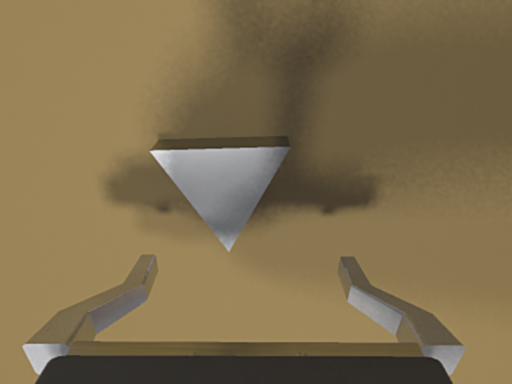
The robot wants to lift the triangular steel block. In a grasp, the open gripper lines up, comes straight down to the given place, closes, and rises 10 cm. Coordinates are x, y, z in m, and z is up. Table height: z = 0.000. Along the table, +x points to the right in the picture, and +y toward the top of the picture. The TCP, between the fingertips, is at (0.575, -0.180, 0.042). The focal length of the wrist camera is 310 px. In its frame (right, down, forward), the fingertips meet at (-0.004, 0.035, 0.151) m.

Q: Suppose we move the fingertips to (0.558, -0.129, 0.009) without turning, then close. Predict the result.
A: It's held firmly, and lifts cleanly.

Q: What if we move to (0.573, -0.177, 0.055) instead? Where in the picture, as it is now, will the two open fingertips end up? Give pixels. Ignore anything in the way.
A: (142, 278) and (341, 280)
